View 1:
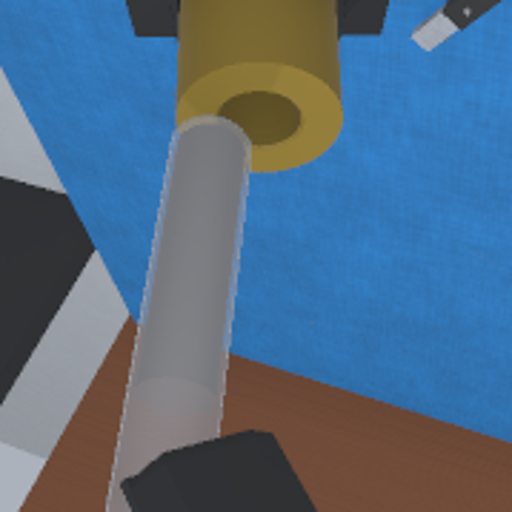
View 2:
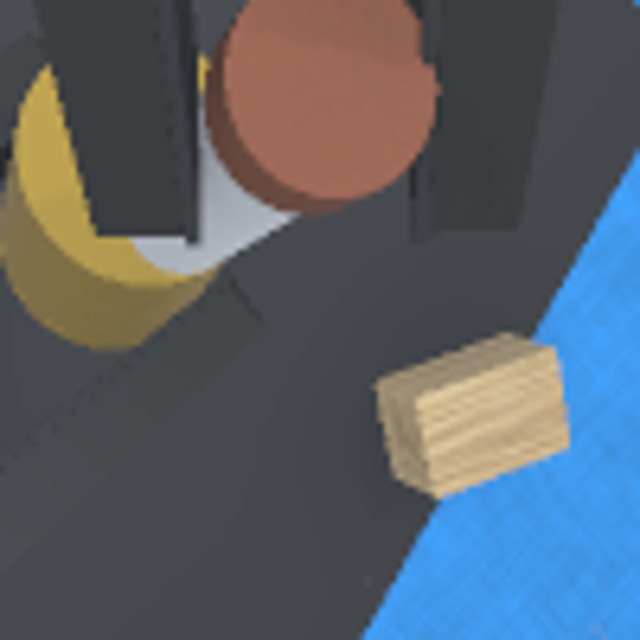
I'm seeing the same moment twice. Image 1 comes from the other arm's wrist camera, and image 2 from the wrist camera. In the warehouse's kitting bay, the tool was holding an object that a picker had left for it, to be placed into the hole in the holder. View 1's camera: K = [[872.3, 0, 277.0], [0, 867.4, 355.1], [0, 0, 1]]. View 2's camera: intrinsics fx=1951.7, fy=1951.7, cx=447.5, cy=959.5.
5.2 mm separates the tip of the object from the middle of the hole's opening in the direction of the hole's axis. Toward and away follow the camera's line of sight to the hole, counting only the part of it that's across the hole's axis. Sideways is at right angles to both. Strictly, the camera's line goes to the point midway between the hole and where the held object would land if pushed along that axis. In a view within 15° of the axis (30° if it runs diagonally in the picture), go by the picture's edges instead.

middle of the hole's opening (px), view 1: [259, 122]
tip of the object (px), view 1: [212, 141]
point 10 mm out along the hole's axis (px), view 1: [260, 172]
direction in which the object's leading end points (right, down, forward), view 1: [0.07, -0.87, 0.49]
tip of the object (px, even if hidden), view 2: [180, 213]
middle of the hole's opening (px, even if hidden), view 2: [140, 159]
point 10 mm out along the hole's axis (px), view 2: [151, 134]
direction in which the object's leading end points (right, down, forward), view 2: [-0.26, -0.25, 0.93]
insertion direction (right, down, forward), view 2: [-0.27, -0.12, 0.96]
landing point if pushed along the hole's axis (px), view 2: [173, 225]
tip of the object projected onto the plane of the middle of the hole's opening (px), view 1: [212, 115]
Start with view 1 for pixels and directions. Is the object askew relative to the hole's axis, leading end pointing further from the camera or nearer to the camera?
further
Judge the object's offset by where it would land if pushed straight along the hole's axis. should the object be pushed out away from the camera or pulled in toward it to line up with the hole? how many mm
pushed out away from the camera, 1 mm
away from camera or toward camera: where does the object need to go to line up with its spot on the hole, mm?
away from camera, 1 mm
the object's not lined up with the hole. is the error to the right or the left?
to the left
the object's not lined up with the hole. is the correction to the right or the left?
to the right
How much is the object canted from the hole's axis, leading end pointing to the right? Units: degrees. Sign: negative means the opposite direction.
5
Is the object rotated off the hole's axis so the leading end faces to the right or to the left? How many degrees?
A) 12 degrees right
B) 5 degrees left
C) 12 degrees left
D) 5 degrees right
D
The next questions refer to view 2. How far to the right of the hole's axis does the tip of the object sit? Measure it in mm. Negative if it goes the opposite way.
6
